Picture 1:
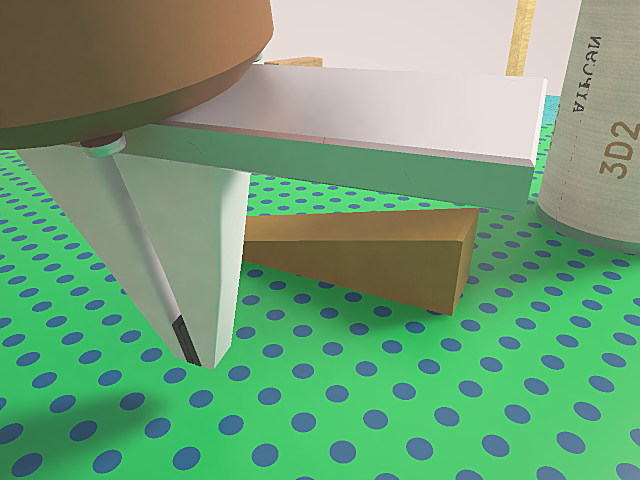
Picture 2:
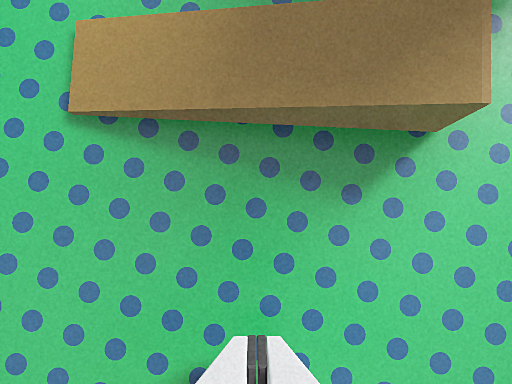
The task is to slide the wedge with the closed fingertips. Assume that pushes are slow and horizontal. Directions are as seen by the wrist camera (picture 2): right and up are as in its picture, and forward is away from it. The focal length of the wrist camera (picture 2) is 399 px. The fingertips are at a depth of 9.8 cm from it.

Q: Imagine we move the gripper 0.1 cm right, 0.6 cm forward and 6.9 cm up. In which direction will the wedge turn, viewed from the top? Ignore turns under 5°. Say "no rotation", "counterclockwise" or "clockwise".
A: clockwise

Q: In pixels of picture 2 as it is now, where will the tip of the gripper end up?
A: (259, 75)
